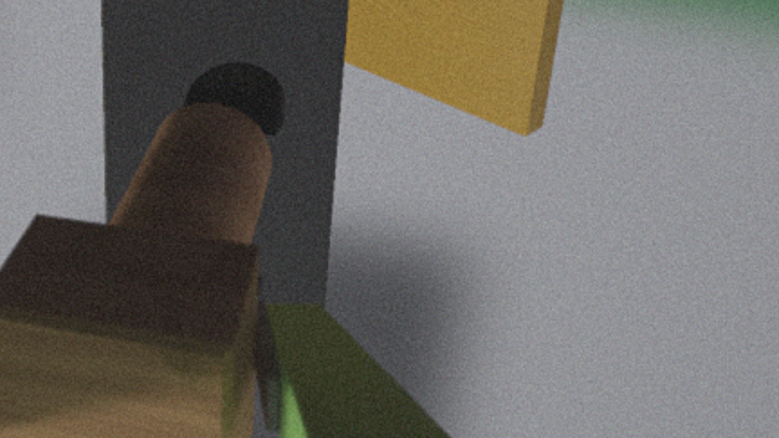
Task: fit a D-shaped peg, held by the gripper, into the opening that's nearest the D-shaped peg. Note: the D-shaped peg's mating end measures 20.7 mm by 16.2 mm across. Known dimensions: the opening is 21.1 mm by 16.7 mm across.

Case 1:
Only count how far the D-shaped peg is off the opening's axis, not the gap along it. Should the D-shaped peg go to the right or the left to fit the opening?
It should go to the right.
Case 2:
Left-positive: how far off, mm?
5.6 mm
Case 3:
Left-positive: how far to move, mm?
-5.6 mm
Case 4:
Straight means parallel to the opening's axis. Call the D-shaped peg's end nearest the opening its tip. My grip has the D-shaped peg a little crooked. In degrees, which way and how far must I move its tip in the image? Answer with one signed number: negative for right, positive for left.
15°
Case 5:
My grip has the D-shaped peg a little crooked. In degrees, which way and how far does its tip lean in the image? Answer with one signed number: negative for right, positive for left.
-15°
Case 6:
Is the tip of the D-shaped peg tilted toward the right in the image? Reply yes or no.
yes
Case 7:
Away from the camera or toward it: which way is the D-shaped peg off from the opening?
toward
